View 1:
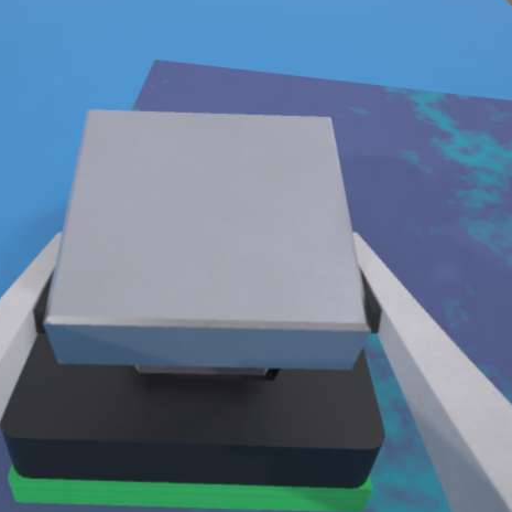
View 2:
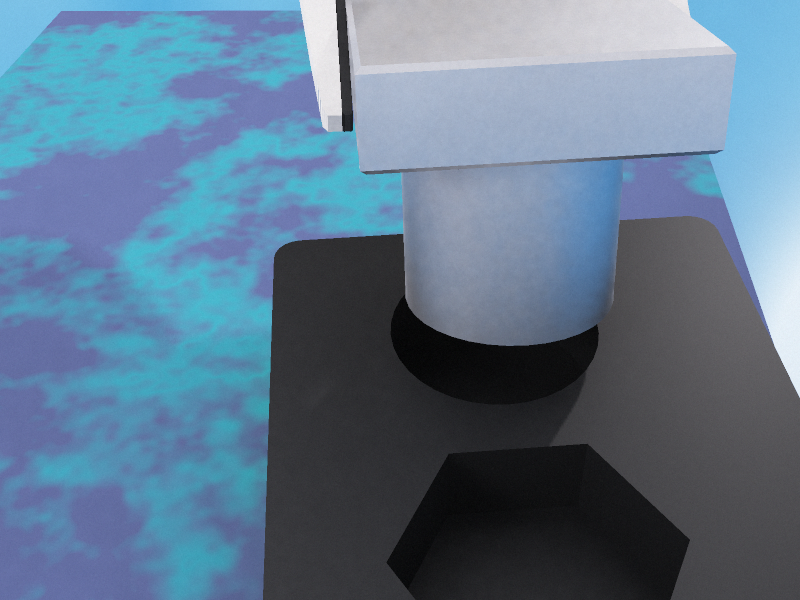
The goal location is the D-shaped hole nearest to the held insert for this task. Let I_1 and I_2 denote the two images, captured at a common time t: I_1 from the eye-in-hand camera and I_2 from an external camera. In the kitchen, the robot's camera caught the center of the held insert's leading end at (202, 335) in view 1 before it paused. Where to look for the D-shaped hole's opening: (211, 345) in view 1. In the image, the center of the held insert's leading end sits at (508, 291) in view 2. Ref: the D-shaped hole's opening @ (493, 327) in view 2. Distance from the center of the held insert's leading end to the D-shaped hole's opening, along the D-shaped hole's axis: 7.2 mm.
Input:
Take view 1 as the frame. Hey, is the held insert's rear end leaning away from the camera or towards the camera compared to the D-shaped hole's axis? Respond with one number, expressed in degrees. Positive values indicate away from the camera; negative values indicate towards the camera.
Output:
-12.8
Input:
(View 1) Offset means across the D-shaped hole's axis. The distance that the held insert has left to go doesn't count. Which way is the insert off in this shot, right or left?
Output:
It's off to the left.
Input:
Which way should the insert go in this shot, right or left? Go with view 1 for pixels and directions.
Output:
It should go right.
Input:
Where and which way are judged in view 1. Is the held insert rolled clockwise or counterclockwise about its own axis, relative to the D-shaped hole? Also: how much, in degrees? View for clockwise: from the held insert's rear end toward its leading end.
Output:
counterclockwise, 0.7°
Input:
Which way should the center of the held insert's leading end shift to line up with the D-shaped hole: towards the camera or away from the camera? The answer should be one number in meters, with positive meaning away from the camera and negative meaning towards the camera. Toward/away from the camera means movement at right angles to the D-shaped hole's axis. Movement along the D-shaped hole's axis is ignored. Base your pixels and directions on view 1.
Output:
0.003
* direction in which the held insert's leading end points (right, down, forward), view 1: [-0.03, 0.60, 0.80]
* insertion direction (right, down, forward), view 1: [-0.04, 0.77, 0.64]
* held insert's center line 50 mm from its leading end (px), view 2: (513, 42)
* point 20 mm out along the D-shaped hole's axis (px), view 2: (497, 251)
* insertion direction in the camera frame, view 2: [0.02, 0.74, 0.67]
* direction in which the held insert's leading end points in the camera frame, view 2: [0.03, 0.87, 0.49]
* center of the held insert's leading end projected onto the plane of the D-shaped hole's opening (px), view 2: (506, 317)
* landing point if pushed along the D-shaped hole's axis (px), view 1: (201, 352)
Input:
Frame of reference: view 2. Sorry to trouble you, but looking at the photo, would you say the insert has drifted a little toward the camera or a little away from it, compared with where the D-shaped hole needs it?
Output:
away
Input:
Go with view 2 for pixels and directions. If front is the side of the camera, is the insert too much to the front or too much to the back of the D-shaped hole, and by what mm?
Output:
Too much to the back, 3 mm.
